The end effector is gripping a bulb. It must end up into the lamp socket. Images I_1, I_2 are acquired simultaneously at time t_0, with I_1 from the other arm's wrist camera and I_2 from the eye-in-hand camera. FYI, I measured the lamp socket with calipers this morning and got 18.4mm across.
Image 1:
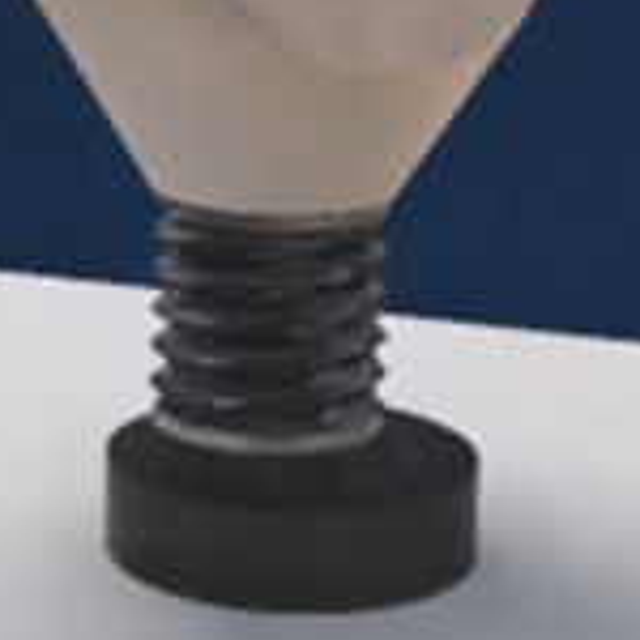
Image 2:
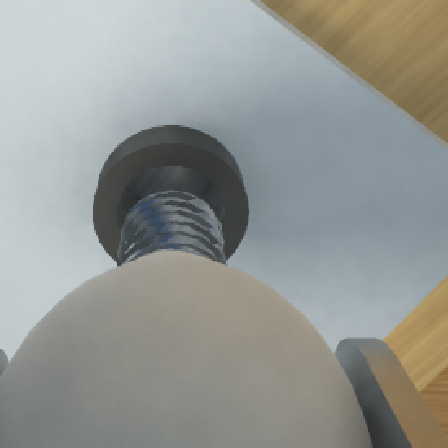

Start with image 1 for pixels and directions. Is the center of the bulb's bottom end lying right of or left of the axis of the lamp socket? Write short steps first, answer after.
Leading end at (265, 422), lamp socket at (291, 449)
Gap along the axis ≈ 2.2 mm
Pushed straight in, it lands at (265, 452)
Its miss has a component of 26.2 px left
Scale that way ≈ 14.05 px/mm
Offset = 26.2 / 14.05 = 1.9 mm
Final answer: left

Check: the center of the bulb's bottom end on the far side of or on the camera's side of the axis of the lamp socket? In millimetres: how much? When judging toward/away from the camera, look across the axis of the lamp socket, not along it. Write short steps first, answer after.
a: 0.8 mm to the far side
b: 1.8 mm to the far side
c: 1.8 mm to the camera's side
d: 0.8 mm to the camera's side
Image 1: leading end at (265, 422), lamp socket at (291, 449)
Image 2: leading end at (171, 232), lamp socket at (170, 214)
Let g be the gap along the axis, d the offset away from image 1's camera, and s the offset to the right in image 1
s ≈ -1.9 mm
In image 1 it looks 1.8 mm out along the axis: 0.95 g + 0.31 d = 1.8
In image 2 it looks 0.1 mm across the axis (right is positive): -0.94 d + 0.33 s = 0.1
Solving: g = 2.1 mm, d = -0.8 mm
Final answer: d

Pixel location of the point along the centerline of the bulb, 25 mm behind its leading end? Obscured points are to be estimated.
(276, 76)

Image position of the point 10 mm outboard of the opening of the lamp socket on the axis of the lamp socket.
(293, 313)

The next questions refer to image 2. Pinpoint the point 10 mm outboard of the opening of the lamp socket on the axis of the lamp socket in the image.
(171, 252)

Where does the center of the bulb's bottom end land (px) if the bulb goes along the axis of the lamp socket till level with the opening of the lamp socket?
(171, 225)
